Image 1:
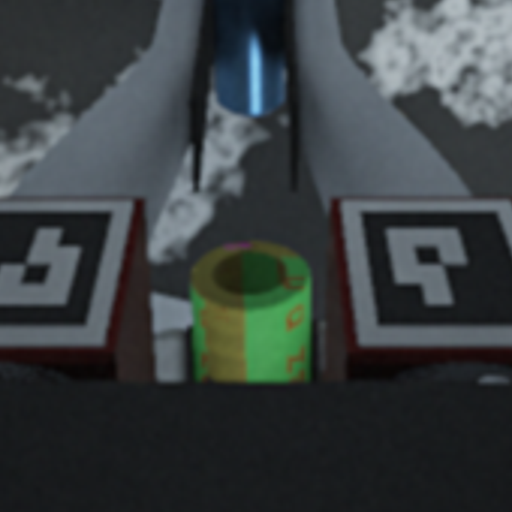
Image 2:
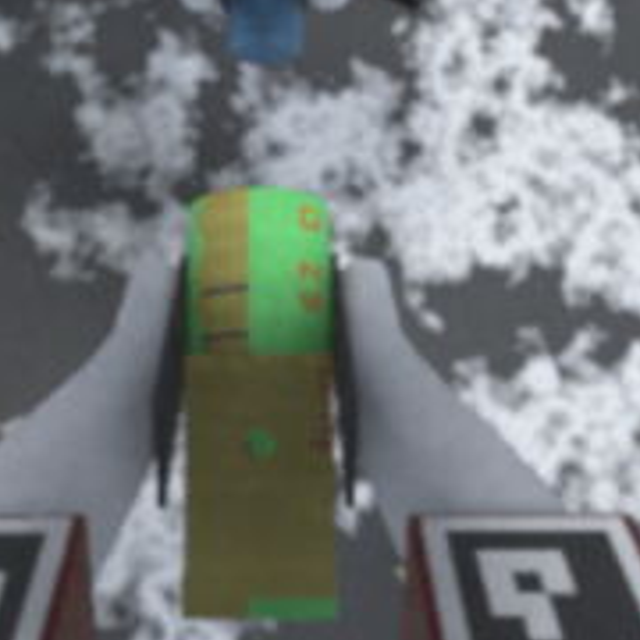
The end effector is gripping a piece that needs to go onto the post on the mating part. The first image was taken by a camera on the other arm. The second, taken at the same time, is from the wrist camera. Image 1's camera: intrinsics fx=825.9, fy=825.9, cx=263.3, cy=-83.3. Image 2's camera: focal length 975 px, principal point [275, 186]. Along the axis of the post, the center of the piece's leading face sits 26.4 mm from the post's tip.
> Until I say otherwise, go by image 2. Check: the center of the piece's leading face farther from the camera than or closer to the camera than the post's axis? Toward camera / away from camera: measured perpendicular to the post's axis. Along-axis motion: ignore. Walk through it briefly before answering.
Image 2: leading end at [259, 210], post at [264, 56]
Image 1: leading end at [250, 272], post at [250, 103]
Let g be the gap along the axis, d the offset away from image 2's camera, and s the offset to the right in image 2
s ≈ -0.8 mm
In image 2 it looks 21.5 mm out along the axis: 0.93 g + 0.37 d = 21.5
In image 1 it looks 27.2 mm out along the axis: 0.88 g - 0.47 d - 0.02 s = 27.2
Solving: g = 26.4 mm, d = -8.3 mm
=> closer
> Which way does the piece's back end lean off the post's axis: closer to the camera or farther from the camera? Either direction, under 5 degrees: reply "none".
closer
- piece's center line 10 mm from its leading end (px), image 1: [251, 327]
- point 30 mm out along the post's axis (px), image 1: [251, 257]
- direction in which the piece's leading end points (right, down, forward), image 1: [-0.02, -0.99, -0.15]
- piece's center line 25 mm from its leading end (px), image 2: [260, 389]
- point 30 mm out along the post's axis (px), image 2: [264, 245]
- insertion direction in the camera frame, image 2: [0.00, -0.97, 0.24]
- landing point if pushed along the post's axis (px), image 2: [259, 35]
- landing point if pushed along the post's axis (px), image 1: [248, 129]
